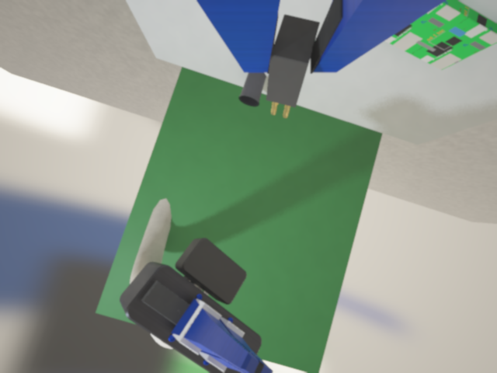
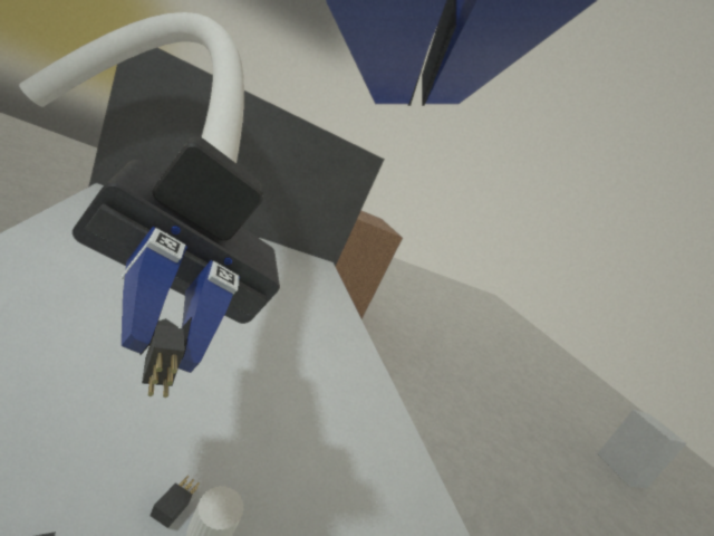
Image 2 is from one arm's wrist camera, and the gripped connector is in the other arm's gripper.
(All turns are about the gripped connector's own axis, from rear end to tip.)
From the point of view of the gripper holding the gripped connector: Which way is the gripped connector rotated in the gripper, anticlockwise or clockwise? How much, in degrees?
Clockwise, 16 degrees

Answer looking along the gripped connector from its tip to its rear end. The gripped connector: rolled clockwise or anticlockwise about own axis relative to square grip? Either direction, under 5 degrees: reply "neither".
Anticlockwise

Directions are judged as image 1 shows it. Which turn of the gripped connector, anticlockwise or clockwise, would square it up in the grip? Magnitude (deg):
Anticlockwise, 16 degrees
